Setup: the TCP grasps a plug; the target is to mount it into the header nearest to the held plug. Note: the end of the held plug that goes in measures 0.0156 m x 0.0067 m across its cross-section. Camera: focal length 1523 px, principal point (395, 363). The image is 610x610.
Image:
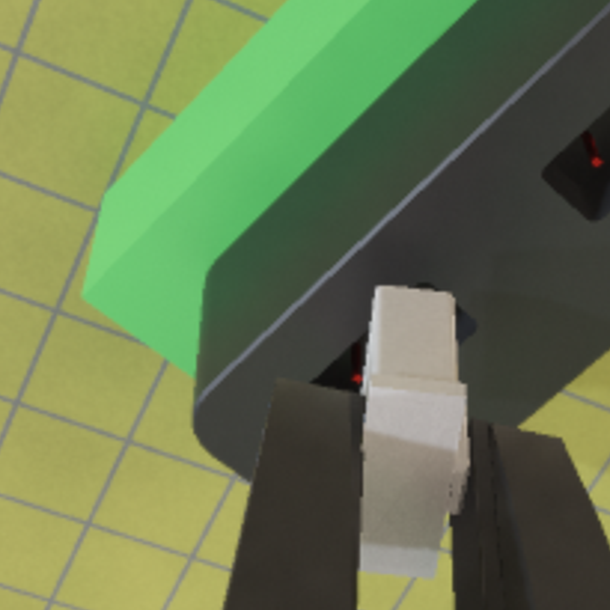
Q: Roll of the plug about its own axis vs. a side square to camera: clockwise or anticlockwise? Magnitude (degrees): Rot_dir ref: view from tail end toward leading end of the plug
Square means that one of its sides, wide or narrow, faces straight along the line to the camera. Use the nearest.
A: clockwise, 7°

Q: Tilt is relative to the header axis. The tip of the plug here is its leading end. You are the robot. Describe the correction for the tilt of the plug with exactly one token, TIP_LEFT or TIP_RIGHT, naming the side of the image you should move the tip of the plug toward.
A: TIP_LEFT

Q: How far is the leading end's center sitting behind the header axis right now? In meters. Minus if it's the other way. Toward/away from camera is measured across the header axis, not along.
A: -0.0027

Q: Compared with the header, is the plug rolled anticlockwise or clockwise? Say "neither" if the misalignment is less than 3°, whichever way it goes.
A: anticlockwise

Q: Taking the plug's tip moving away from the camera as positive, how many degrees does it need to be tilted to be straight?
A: -3°

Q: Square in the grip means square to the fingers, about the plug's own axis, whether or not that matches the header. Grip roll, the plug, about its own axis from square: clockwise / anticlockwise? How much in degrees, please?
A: anticlockwise, 7°

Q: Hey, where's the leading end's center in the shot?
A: (403, 366)

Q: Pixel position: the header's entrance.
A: (390, 359)

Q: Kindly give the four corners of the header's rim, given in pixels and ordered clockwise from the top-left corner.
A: (300, 391), (423, 277), (482, 325), (358, 435)

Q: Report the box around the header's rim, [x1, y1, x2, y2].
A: [300, 277, 482, 435]

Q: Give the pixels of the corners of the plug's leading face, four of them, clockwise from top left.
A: (376, 282), (454, 291), (429, 444), (355, 436)

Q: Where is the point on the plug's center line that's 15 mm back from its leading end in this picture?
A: (403, 460)

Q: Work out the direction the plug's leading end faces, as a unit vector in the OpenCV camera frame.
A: [0.00, -0.50, 0.87]

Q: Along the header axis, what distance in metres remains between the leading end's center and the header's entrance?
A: 0.0056 m

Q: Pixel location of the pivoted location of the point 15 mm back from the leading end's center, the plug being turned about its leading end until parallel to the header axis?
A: (415, 469)

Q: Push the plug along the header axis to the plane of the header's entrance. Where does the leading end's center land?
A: (399, 332)
